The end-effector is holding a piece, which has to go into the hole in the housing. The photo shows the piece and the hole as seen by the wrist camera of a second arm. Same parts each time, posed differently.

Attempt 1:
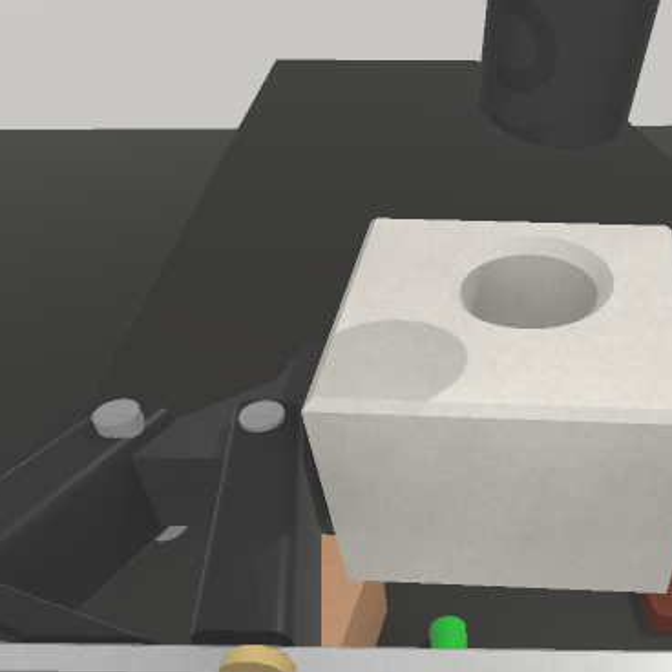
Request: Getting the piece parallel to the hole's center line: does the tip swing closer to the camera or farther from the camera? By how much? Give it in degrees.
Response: closer, 4 degrees
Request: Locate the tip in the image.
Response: [551, 112]

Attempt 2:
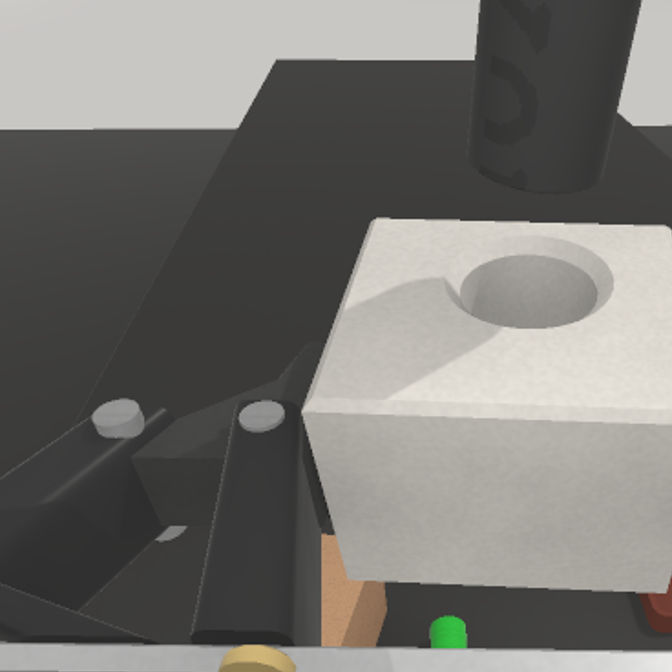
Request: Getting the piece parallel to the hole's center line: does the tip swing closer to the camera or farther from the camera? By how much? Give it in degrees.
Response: farther, 3 degrees
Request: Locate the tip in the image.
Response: [534, 166]

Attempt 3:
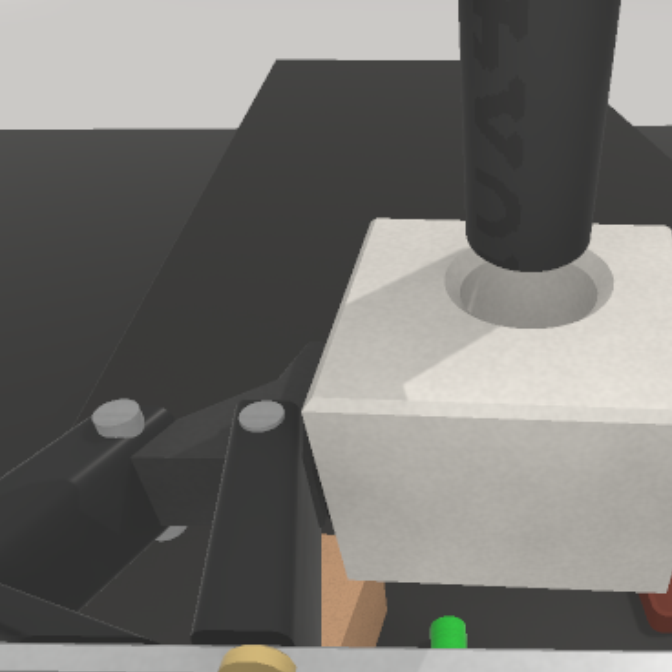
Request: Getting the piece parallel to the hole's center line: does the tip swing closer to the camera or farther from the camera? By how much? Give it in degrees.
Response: closer, 6 degrees
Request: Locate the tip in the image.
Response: [528, 235]

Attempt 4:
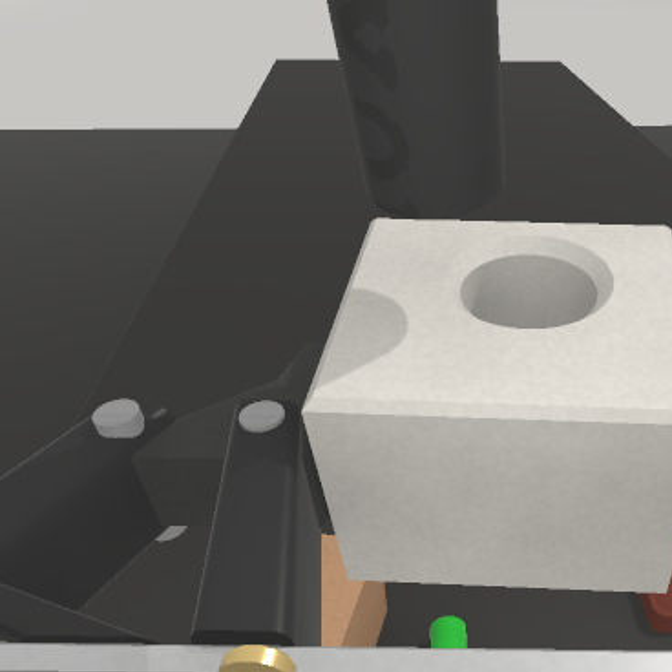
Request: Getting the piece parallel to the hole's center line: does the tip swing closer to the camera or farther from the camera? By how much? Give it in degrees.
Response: closer, 4 degrees
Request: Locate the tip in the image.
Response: [436, 184]

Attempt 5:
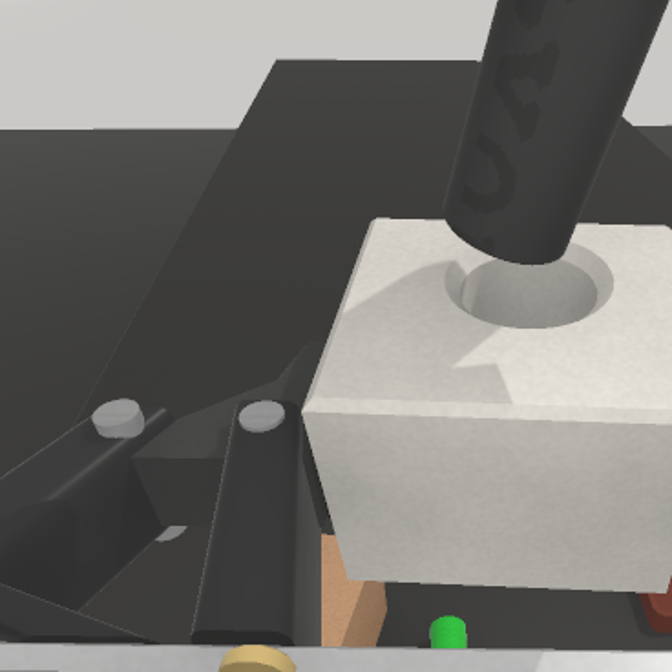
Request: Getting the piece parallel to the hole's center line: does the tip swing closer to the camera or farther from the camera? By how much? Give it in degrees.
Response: farther, 1 degree
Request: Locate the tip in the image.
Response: [504, 229]

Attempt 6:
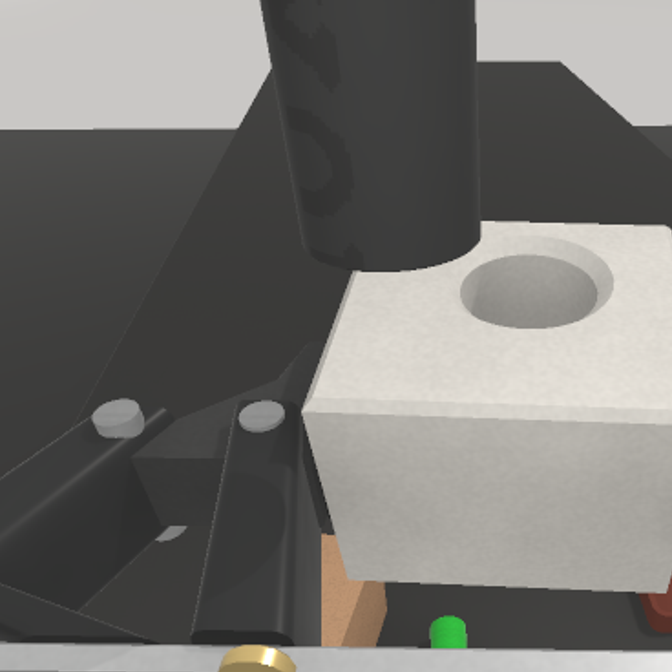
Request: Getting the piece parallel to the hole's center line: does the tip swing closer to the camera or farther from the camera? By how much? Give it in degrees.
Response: farther, 9 degrees
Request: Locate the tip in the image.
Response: [393, 241]

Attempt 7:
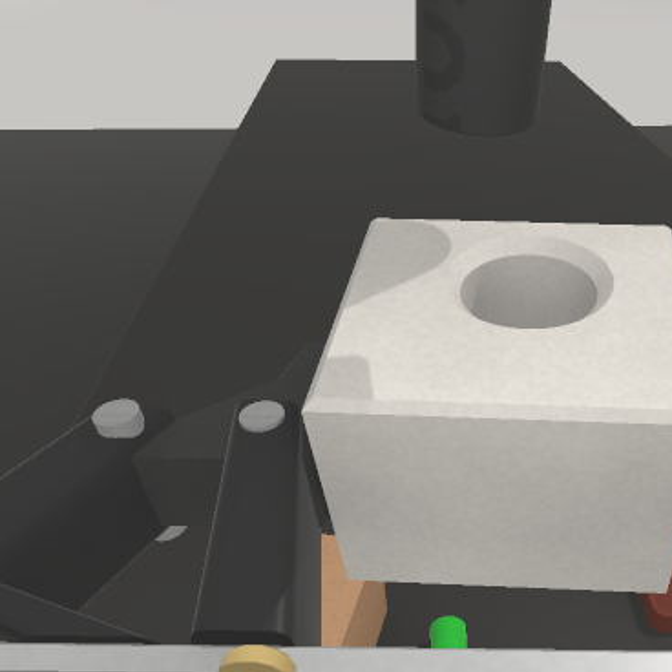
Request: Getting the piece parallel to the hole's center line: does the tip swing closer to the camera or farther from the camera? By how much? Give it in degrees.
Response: farther, 1 degree
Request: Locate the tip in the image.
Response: [476, 113]

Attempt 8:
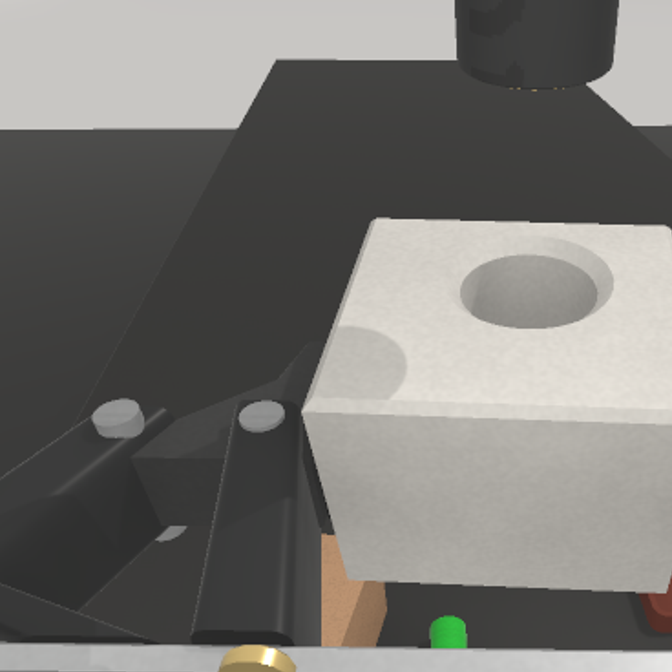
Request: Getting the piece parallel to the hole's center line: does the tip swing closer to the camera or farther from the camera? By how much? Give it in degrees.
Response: 0 degrees
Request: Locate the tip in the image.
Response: [534, 64]
